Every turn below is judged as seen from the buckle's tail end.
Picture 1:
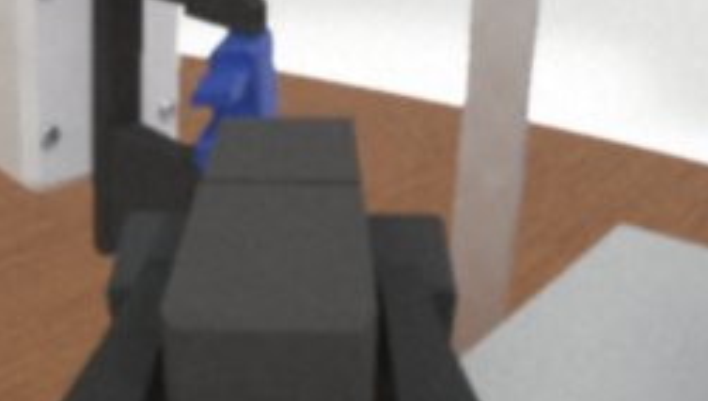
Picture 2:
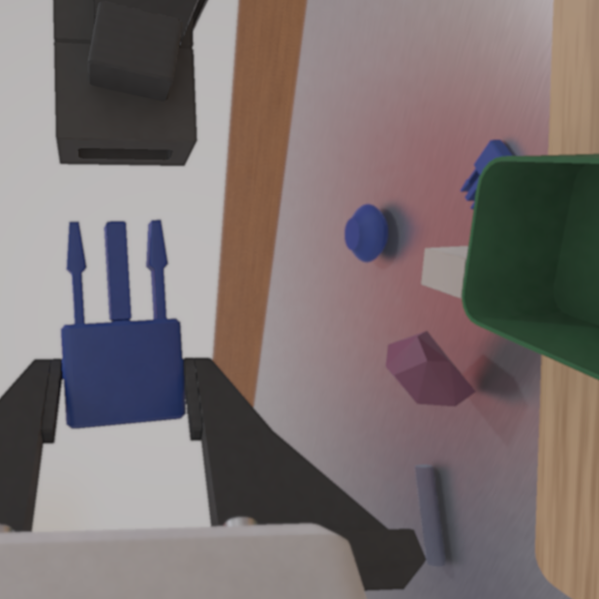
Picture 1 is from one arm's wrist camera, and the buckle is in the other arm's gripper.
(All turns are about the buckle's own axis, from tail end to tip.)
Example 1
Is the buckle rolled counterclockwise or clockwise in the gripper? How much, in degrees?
Clockwise, 7 degrees
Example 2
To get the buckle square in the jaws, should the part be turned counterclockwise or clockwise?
Counterclockwise
